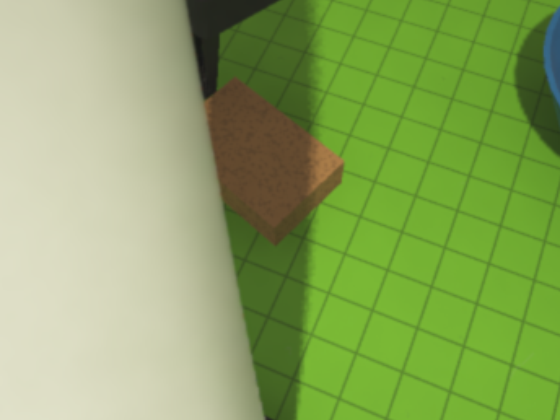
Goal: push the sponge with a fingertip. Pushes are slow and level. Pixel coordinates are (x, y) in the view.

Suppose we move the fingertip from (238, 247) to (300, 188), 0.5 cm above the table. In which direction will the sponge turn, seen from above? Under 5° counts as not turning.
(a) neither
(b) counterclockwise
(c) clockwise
b
